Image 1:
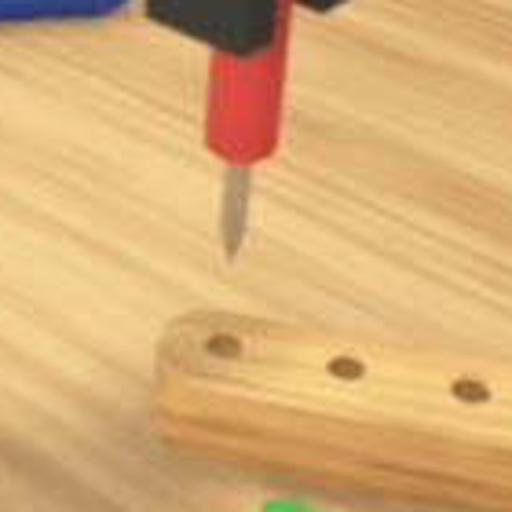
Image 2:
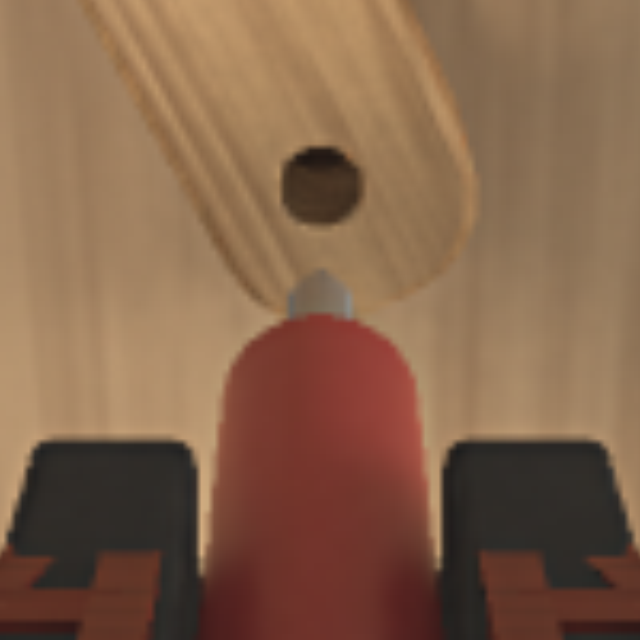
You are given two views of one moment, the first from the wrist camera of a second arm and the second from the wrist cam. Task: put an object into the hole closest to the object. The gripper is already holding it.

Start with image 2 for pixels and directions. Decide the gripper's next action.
It's lined up and straight, so guide it straight in.
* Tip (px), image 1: [229, 262]
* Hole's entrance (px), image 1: [225, 343]
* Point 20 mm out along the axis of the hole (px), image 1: [233, 257]
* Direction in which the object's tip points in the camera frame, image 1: [-0.05, 0.85, 0.53]
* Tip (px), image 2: [320, 272]
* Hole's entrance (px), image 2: [320, 188]
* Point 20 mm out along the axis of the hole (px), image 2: [320, 270]
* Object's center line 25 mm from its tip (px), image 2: [320, 404]
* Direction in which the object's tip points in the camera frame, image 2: [0.00, -0.51, 0.86]
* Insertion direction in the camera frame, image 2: [0.00, -0.51, 0.86]
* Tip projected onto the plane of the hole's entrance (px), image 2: [320, 196]
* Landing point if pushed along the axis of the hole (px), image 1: [222, 341]
